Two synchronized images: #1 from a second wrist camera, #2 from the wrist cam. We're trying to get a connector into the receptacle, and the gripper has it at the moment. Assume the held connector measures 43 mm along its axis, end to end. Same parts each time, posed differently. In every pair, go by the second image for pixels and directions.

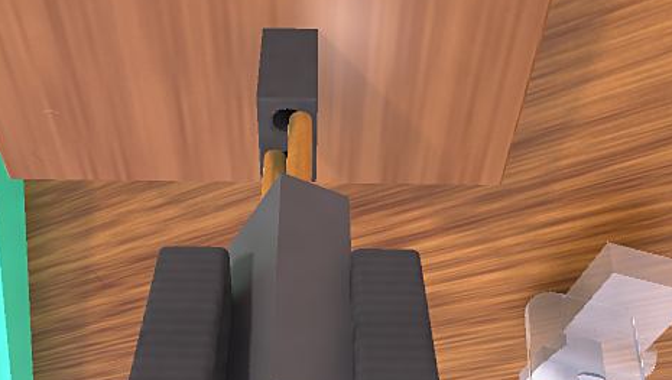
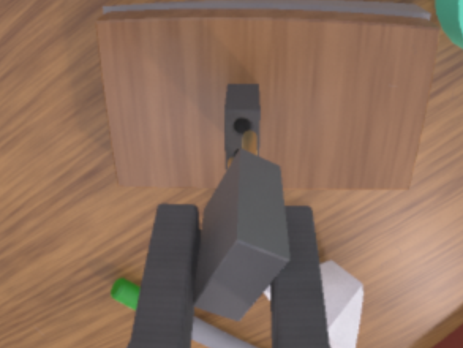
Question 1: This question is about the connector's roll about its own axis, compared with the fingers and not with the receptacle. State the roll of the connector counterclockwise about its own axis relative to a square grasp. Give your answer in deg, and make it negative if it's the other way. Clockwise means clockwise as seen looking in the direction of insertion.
-27

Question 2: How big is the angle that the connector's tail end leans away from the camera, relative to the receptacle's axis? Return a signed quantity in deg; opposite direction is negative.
0

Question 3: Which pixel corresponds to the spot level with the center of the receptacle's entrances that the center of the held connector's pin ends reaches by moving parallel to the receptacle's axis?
(242, 148)

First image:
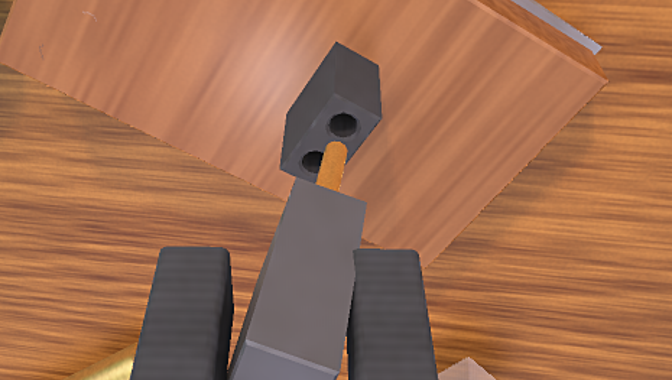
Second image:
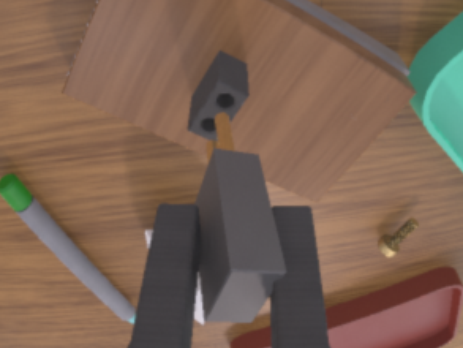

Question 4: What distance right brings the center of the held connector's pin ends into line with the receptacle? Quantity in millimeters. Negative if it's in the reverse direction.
0

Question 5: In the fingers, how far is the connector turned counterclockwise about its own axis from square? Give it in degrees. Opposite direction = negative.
-17

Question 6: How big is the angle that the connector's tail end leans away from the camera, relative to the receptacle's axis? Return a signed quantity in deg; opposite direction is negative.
3

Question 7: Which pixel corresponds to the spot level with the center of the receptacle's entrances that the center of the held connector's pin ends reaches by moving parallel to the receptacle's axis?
(217, 114)

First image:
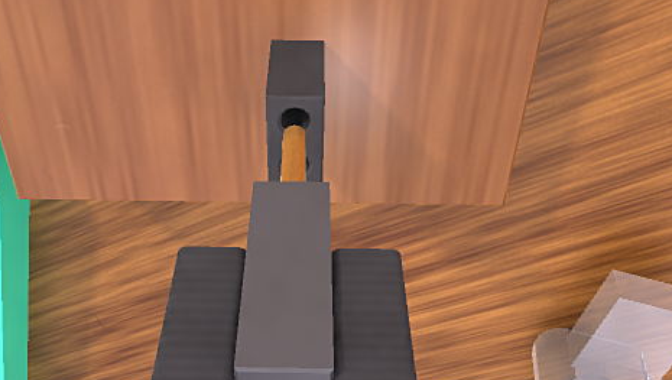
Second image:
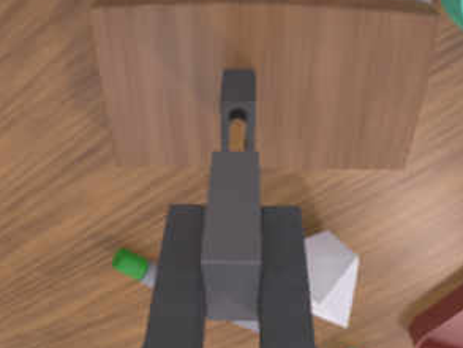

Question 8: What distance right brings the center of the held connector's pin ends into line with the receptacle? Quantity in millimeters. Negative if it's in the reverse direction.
0

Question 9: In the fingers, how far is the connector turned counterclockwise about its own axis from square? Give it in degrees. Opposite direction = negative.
0

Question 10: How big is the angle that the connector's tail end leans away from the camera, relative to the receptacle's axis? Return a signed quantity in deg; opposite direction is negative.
0

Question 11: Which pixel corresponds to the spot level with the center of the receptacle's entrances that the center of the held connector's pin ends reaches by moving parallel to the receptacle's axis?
(237, 131)

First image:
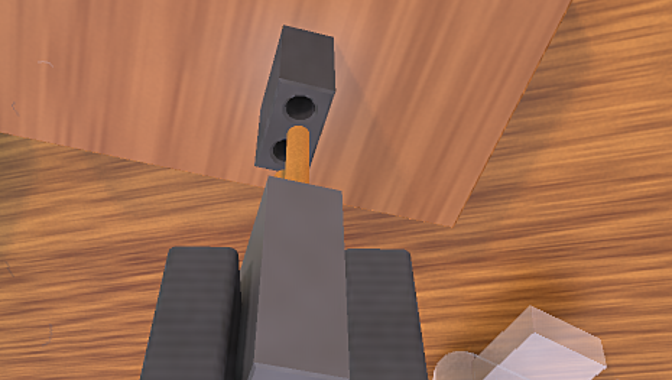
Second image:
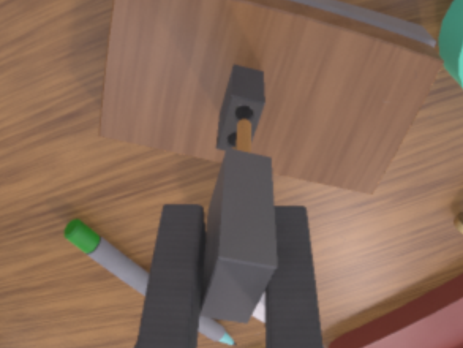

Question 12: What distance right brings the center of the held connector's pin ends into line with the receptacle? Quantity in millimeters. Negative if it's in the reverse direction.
0

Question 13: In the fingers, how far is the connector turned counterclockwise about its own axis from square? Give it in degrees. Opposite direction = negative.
-14

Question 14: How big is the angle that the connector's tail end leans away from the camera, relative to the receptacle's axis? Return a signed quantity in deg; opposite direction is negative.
0

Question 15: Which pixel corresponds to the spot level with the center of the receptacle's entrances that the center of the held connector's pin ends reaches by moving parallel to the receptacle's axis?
(240, 125)

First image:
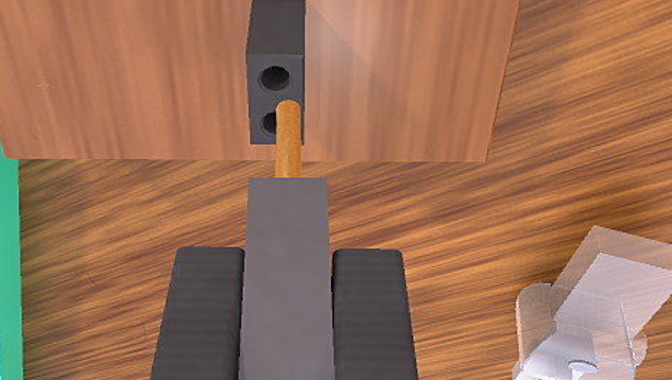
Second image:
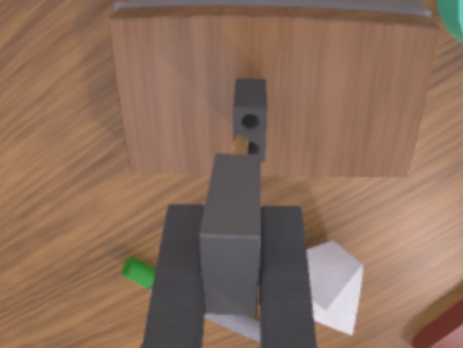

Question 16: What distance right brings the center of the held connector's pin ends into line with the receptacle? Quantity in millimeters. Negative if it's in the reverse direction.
2

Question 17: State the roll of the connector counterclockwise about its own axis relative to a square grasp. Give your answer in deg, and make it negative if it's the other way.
0

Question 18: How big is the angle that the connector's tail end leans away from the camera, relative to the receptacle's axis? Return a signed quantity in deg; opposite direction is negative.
-8

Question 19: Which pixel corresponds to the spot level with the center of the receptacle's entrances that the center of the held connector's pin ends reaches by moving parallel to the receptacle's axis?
(241, 139)

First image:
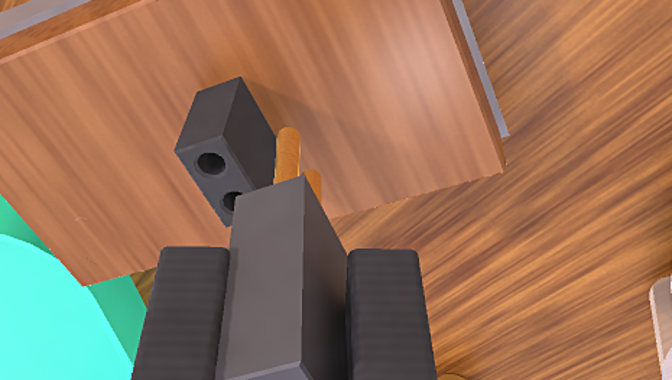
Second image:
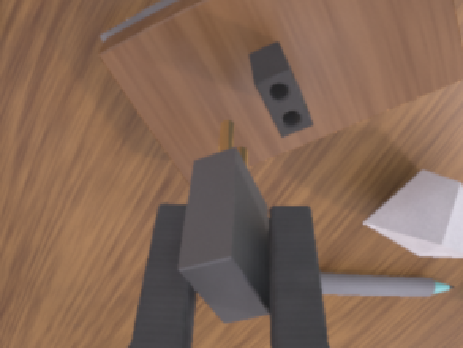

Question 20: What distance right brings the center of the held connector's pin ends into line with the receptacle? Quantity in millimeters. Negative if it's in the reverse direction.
13

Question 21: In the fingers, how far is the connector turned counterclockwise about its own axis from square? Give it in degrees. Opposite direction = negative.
23

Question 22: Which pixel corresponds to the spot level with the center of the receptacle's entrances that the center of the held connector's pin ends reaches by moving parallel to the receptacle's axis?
(234, 134)
